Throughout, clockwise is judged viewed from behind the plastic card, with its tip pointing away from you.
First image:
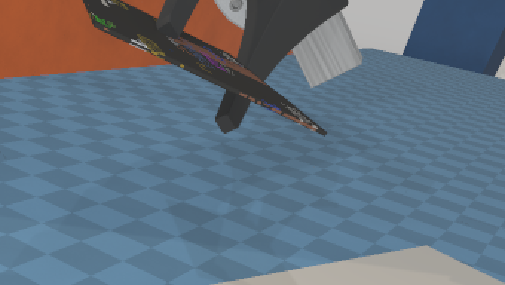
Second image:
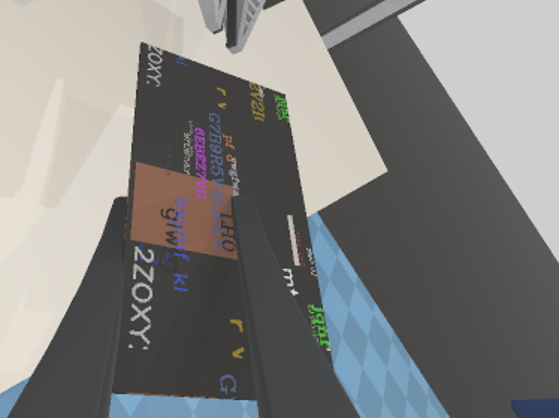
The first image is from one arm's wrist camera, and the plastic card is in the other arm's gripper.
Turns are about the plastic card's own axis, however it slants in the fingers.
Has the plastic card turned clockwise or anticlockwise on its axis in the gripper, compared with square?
Clockwise
